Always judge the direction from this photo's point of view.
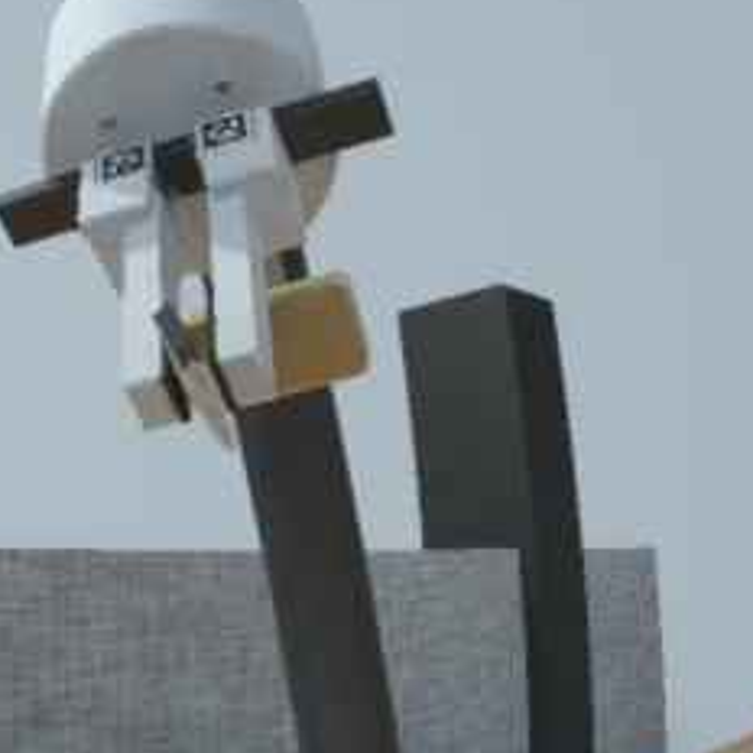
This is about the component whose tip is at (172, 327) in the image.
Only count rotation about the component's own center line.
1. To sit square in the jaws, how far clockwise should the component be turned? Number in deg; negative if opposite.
+19
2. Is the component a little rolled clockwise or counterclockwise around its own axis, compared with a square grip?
counterclockwise
